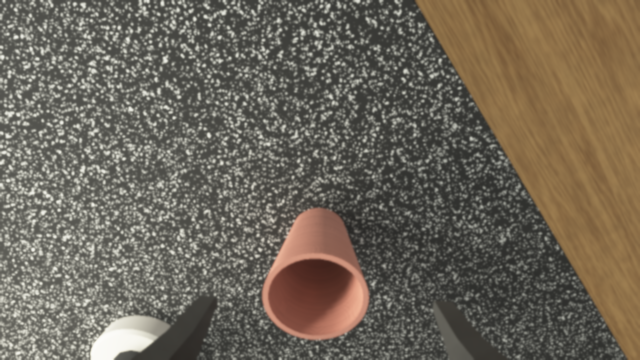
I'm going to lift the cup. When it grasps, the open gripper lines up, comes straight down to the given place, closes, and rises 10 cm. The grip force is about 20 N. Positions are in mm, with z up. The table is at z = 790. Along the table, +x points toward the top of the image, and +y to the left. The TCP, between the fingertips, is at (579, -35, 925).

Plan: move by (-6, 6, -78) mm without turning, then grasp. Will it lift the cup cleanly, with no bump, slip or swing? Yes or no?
No

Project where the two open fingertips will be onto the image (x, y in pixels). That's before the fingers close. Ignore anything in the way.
(248, 223) and (382, 225)

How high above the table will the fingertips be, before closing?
56 mm

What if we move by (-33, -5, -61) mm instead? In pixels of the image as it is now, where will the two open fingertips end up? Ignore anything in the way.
(263, 273) and (403, 276)

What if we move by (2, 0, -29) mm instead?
(236, 255) and (414, 259)

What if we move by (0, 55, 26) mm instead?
(27, 351) and (289, 358)

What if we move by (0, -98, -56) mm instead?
(419, 233) and (574, 236)

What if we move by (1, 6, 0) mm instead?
(201, 298) and (418, 303)

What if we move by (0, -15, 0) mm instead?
(253, 300) and (470, 305)

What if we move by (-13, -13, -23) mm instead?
(262, 288) and (441, 292)

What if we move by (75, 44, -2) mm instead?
(64, 114) and (326, 117)
